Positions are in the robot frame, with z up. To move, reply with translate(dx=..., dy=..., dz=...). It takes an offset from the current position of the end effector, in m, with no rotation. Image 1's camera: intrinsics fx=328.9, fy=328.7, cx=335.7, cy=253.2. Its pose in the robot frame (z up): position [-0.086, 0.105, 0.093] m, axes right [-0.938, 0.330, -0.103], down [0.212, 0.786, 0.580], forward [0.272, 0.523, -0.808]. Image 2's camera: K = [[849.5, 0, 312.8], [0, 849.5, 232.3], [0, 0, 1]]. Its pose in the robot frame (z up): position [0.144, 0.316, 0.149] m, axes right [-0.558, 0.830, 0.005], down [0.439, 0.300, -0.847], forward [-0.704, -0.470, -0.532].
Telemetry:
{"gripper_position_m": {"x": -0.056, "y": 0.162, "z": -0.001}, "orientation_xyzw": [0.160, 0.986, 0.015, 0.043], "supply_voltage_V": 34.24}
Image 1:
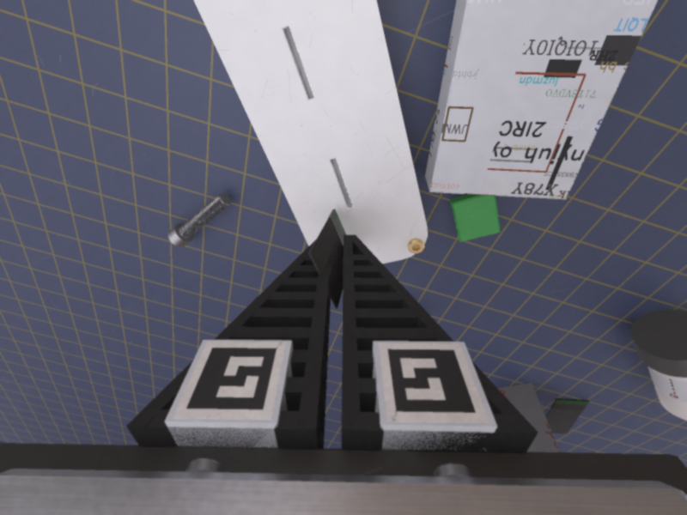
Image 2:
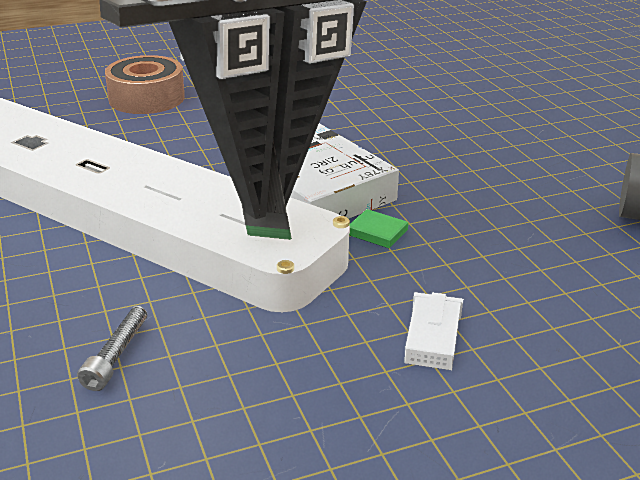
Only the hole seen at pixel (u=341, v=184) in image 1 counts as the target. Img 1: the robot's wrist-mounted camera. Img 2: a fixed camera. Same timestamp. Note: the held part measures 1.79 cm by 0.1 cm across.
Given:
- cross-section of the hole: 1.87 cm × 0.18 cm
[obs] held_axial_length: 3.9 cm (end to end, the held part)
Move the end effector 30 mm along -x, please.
translate(dx=-0.030, dy=0.000, dz=0.000)
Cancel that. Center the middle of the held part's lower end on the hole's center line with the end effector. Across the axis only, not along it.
translate(dx=-0.005, dy=-0.017, dz=0.000)
